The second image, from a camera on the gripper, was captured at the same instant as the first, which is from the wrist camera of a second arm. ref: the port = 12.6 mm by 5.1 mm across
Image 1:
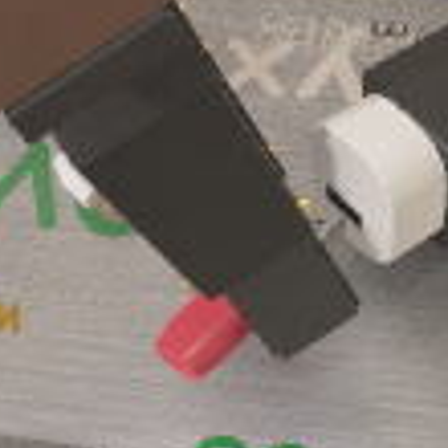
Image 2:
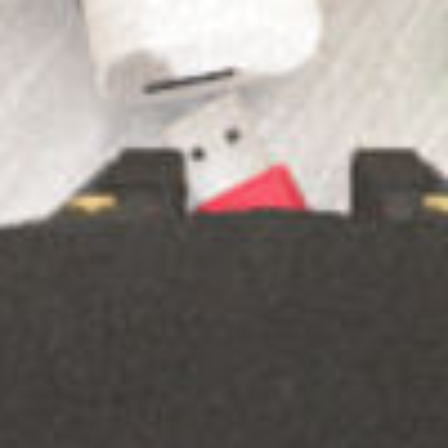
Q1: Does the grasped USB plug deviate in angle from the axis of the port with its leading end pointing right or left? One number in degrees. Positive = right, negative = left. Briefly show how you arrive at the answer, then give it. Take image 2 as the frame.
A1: Leading end at (197, 111)
10 mm back along its center line: (230, 175)
If it were straight, that would be at (213, 181)
The difference has a component of 18.1 px right
At about 7.3 px/mm, that's 18.1 / 7.3 = 2.5 mm
Its rear end leans asin(2.5 / 10) = 14° that way, so its leading end points left
=> -14
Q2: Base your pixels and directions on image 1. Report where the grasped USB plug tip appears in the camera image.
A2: (325, 208)
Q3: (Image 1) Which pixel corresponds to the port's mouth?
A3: (343, 206)
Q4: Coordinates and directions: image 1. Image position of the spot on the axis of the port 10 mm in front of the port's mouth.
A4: (309, 227)
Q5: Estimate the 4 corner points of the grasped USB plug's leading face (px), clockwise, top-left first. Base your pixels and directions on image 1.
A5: (304, 191), (345, 212), (347, 225), (306, 204)
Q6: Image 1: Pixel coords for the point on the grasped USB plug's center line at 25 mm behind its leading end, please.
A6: (257, 278)
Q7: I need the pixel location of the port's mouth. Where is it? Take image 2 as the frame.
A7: (189, 80)
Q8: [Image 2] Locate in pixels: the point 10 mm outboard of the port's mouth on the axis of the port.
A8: (204, 148)
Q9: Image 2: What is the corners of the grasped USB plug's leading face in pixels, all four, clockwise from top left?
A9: (157, 128), (235, 88), (236, 94), (159, 133)
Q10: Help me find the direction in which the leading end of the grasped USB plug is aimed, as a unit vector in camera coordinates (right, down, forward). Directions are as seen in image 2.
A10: [-0.46, -0.85, 0.25]
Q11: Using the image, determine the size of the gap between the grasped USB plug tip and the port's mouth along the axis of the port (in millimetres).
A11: 5.2
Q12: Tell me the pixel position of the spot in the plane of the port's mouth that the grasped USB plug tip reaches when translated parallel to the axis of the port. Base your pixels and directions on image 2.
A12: (189, 75)
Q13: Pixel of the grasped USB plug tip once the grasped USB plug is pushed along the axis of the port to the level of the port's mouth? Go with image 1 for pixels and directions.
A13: (343, 198)
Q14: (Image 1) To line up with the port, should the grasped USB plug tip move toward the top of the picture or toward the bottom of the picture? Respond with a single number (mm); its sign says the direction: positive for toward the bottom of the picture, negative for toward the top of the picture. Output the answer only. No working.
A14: 1.6
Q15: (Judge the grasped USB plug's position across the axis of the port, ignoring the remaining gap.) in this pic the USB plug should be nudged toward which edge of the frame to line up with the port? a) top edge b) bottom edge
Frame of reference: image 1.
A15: b
